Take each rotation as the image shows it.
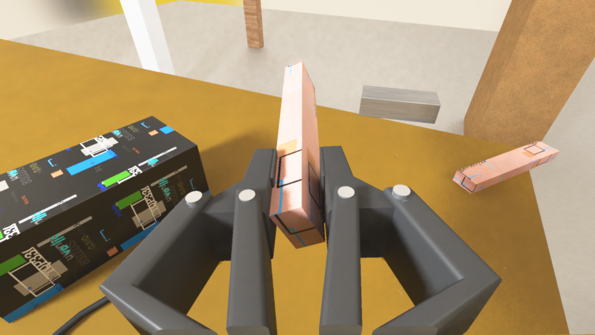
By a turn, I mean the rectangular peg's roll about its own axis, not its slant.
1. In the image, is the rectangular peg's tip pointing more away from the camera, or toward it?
Away

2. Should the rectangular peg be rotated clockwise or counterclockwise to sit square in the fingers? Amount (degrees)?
22° clockwise
